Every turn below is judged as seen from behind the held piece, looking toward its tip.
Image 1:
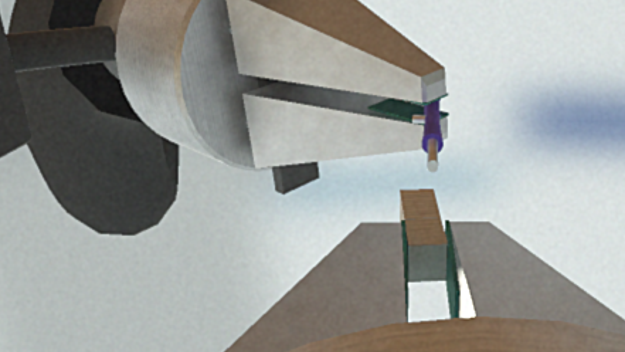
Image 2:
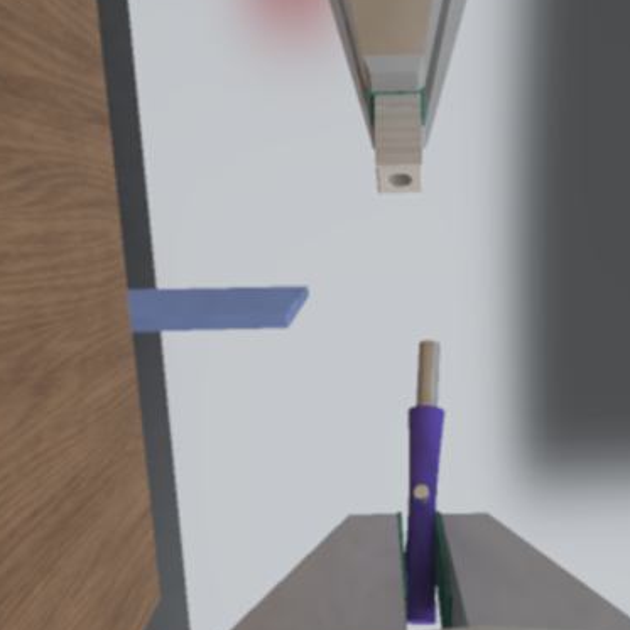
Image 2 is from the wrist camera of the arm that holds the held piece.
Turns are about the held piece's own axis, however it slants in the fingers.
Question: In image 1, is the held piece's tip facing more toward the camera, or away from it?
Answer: toward
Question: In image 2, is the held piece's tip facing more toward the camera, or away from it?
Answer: away
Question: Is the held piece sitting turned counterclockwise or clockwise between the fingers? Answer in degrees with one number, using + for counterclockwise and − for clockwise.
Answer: +5
